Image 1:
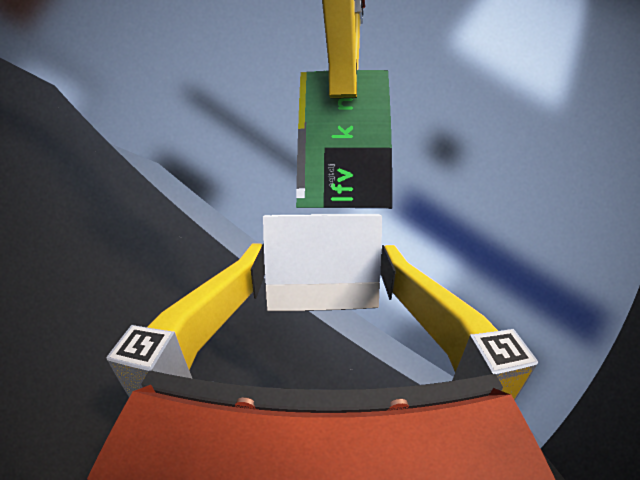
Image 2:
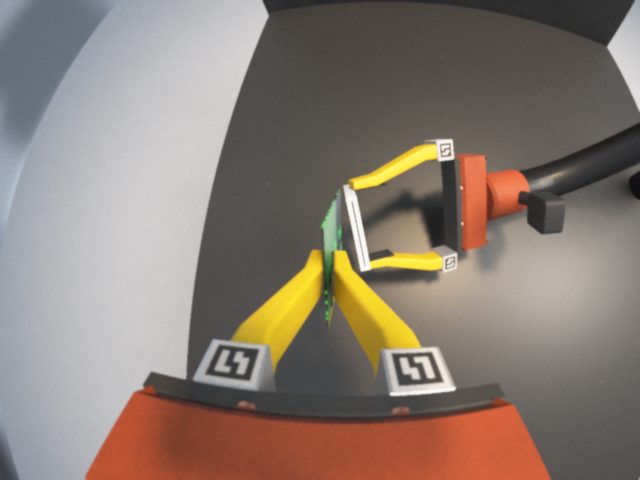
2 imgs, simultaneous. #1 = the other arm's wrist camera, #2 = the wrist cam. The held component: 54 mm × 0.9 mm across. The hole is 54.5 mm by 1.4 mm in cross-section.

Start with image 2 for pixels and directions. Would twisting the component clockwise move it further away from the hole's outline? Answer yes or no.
Yes
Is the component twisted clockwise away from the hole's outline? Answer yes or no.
Yes
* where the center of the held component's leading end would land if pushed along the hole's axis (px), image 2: (340, 223)
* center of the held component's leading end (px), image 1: (343, 208)
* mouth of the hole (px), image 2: (358, 235)
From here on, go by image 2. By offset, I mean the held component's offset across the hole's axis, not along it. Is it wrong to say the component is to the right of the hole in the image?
Yes
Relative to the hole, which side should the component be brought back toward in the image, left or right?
Right
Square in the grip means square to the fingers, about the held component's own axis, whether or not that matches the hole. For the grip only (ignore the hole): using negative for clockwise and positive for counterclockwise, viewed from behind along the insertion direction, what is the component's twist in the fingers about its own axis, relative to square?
4°
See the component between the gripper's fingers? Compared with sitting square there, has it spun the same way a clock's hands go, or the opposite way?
It has spun the opposite way to a clock's hands, by 4°.
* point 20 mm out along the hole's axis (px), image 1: (322, 176)
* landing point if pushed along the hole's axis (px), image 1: (343, 213)
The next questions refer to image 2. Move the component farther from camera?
Yes
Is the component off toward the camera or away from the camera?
toward the camera
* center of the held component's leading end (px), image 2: (340, 224)
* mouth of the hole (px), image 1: (322, 215)
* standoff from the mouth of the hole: 3.0 mm
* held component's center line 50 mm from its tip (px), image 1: (344, 122)
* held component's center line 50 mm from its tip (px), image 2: (333, 251)
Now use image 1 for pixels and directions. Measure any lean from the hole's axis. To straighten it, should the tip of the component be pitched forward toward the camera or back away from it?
The tip should be pitched back away from the camera.
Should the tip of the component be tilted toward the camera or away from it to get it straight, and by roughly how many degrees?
Away from the camera, 6°
